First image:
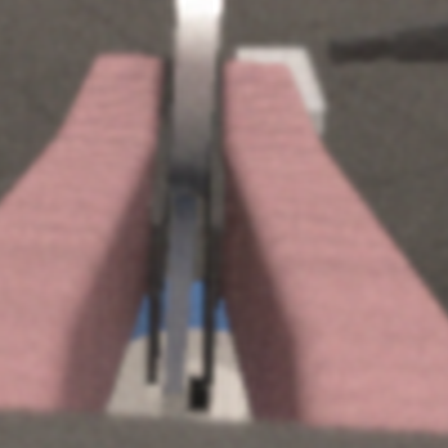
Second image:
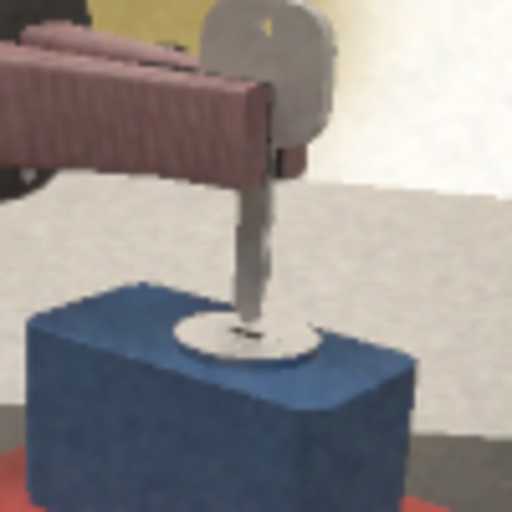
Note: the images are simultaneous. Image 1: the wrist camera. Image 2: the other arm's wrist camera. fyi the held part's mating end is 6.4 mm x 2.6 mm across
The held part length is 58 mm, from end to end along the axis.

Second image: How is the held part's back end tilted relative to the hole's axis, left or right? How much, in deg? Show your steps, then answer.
Bottom at x=250, y=322
50 mm back along its center line: x=267, y=45
If it were straight, that would be at x=269, y=45
The difference has a component of 2.2 px left
At about 5.89 px/mm, that's 2.2 / 5.89 = 0.4 mm
Its back end leans asin(0.4 / 50) = 0° that way
Answer: 0°

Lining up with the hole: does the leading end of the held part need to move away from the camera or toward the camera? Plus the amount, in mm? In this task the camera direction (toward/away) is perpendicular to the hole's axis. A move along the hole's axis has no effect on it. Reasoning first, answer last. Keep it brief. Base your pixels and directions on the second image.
The second image: bottom at x=250, y=322, hole at x=247, y=333
The first image: bottom at x=172, y=394, hole at x=199, y=394
Let g be the gap along the axis, d the offset away from the second image's camera, and s the offset to the right in the second image
s ≈ 0.5 mm
In the second image it looks 2.1 mm out along the axis: 0.95 g + 0.32 d = 2.1
In the first image it looks -3.2 mm across the axis (right is positive): -0.83 d - 0.56 s = -3.2
Solving: g = 1.0 mm, d = 3.5 mm
Answer: toward, 3.5 mm
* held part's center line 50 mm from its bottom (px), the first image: x=197, y=19
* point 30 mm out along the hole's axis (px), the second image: x=258, y=168
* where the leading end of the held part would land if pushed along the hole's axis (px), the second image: x=250, y=327
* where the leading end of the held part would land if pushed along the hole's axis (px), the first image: x=172, y=401

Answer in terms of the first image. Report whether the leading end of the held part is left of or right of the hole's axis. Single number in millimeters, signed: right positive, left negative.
-3.3

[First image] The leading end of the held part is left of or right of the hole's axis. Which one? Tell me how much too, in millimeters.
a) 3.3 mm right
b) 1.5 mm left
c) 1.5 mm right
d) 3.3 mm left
d

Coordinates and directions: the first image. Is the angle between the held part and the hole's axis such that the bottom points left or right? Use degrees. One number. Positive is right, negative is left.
-1

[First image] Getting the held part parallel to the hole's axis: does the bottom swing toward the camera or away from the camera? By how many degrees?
0°
